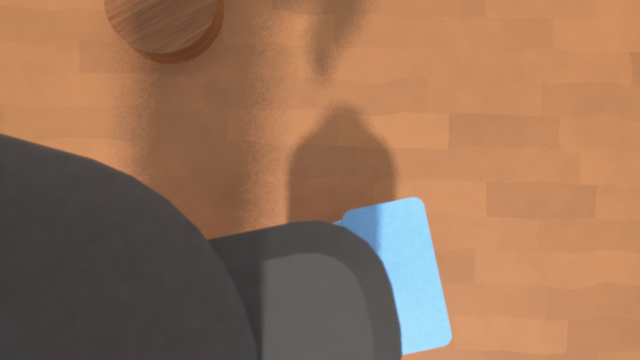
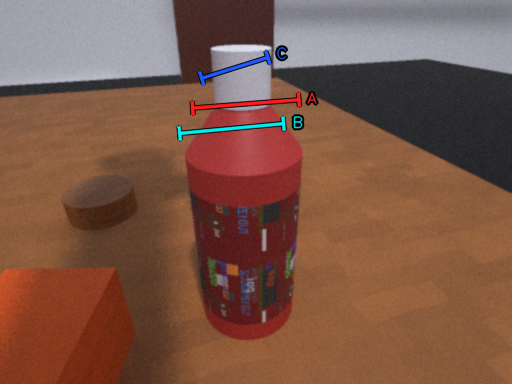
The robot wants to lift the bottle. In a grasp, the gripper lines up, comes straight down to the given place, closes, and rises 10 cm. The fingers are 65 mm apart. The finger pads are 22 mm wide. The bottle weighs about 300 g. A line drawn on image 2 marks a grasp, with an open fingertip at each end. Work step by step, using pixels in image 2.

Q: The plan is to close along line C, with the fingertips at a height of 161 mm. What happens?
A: Open fingertips: (201, 78) and (267, 57)
Way in: clear.
The fingers overlap it by 8 mm from their tips.
Width at the pads: 27 mm
Once gripped, the pads press on it head-on.
Weight: about 300 g
Center of mass: (246, 223), 1 mm horizontally from the middle of where it's gripped
The pads can hold that.
Answer: It's held firmly, and lifts cleanly.
